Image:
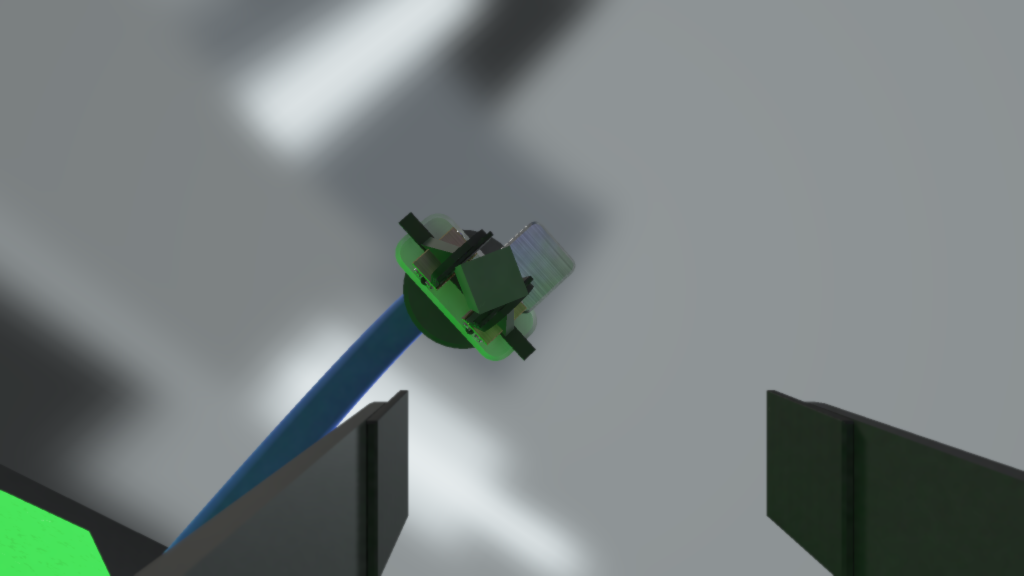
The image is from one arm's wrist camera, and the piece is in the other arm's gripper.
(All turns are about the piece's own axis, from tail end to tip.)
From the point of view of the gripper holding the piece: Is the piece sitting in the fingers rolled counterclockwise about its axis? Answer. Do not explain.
Yes
